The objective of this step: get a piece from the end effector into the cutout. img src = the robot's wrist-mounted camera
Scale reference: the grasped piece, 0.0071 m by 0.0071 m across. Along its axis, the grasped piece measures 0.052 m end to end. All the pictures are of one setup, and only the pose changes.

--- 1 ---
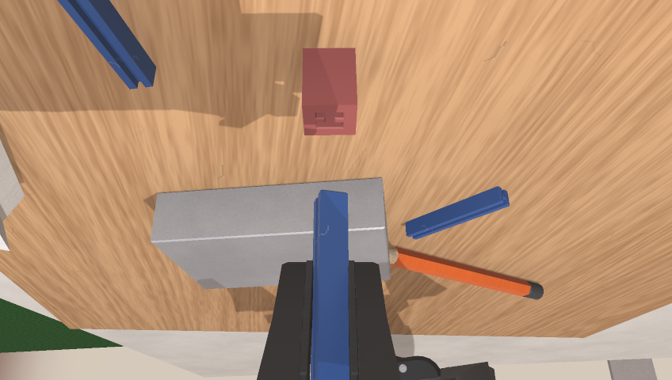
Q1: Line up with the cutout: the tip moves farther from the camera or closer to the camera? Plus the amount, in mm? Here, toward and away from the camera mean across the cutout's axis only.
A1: 0.1 mm farther

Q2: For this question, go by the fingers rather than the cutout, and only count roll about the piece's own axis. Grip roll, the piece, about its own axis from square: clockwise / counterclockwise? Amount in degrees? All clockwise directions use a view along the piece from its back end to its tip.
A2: 15° clockwise

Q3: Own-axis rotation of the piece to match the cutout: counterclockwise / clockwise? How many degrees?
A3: 15° counterclockwise
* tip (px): (330, 196)
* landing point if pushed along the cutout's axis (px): (329, 120)
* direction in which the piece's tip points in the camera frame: [0.00, -0.89, 0.45]

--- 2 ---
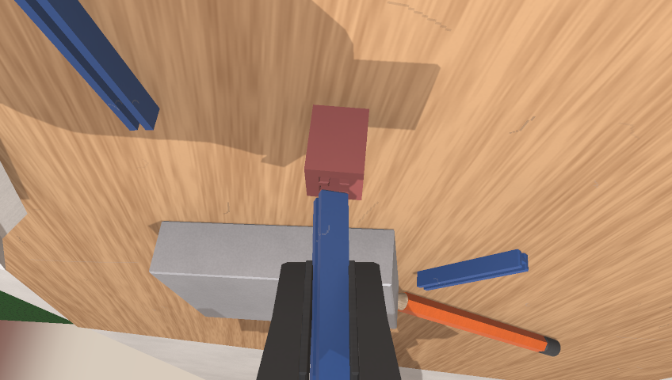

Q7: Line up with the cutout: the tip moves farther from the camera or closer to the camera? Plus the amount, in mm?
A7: 1.4 mm closer

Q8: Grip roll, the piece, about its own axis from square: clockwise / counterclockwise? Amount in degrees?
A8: 18° clockwise

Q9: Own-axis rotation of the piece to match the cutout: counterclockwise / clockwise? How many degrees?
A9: 18° counterclockwise
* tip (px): (330, 196)
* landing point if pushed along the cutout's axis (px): (331, 187)
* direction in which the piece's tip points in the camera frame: [0.00, -0.89, 0.45]

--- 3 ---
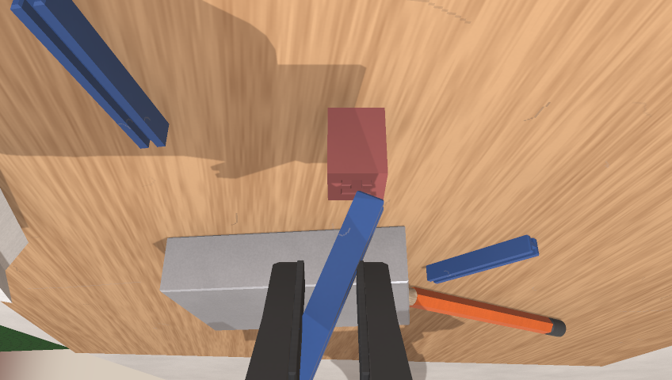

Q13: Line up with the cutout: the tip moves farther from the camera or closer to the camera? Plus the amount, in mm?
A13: 0.1 mm farther

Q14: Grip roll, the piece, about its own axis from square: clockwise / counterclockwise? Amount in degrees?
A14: 4° counterclockwise

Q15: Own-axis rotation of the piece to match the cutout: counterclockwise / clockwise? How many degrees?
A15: 2° clockwise
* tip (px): (371, 199)
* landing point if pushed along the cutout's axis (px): (370, 186)
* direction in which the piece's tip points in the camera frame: [0.39, -0.87, 0.29]

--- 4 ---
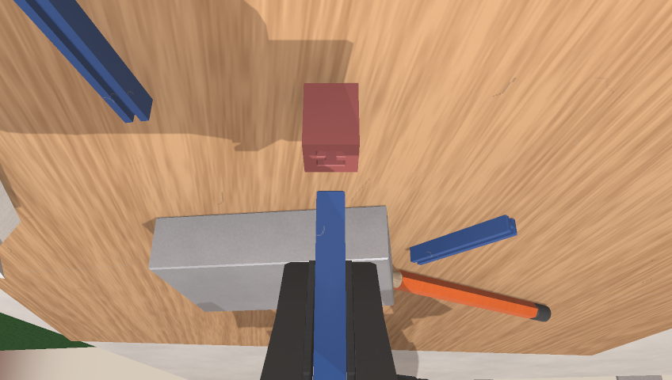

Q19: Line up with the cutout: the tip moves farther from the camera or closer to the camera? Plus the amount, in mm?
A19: 0.0 mm

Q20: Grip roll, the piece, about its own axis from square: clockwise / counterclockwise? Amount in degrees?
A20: 0°

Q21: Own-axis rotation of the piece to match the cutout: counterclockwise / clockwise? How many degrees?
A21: 0°
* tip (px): (330, 196)
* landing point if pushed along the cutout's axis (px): (331, 158)
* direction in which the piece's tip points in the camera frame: [0.00, -0.89, 0.45]

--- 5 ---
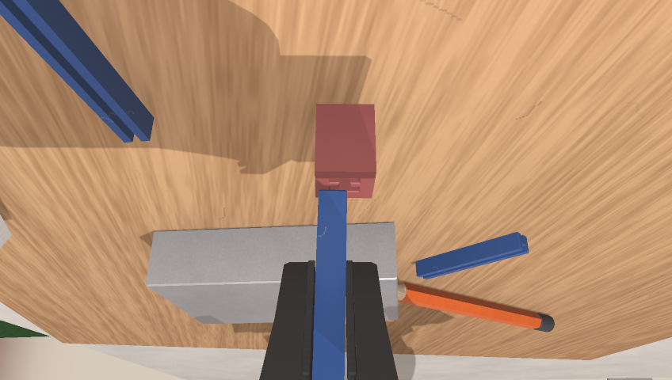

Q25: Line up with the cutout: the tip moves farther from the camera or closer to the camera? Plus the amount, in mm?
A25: 3.0 mm closer

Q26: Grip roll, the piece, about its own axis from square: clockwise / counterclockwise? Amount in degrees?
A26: 0°

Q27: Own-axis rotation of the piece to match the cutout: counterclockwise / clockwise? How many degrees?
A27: 1° clockwise
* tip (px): (332, 194)
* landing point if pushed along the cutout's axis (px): (333, 190)
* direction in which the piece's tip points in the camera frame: [0.02, -0.93, 0.38]
